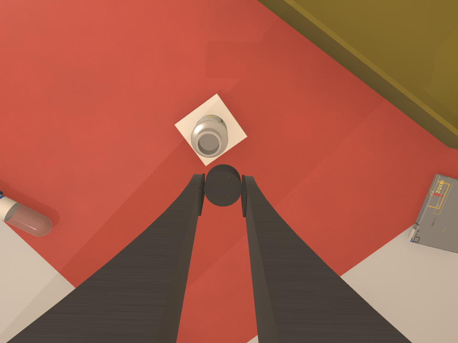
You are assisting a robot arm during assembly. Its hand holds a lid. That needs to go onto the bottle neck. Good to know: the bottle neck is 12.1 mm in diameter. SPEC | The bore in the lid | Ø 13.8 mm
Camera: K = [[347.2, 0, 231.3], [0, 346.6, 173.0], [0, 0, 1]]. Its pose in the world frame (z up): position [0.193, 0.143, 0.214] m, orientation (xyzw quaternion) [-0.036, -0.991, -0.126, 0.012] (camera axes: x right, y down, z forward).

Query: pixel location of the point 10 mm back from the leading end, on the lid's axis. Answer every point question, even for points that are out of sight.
(223, 187)
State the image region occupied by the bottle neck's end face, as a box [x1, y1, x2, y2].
[195, 131, 221, 157]
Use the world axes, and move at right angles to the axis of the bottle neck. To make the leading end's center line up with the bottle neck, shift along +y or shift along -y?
-y
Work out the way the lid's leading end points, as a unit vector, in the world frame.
[-0.02, -0.02, -1.00]
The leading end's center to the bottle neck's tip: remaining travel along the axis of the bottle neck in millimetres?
Hard to tell when looking along the axis: roughly 0 to 4 mm. A side view would help.
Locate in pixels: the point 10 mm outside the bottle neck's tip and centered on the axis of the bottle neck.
(207, 148)
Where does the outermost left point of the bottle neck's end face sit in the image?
(195, 144)
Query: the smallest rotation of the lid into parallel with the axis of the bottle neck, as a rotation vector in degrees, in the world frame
[1, -1, 0]
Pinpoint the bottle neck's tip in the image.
(208, 144)
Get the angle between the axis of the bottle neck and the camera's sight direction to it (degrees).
9.8
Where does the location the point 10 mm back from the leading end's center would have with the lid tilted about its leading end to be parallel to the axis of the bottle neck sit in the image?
(223, 187)
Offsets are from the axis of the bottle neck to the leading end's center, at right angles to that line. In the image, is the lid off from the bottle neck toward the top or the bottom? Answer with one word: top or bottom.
bottom
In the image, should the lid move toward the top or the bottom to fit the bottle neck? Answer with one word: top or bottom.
top
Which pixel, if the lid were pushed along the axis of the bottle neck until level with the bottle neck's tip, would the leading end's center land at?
(223, 180)
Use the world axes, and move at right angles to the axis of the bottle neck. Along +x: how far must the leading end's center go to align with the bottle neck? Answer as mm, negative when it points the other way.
+5.5
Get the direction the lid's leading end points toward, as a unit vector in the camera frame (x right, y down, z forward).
[-0.01, -0.26, 0.96]
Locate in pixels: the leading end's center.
(223, 181)
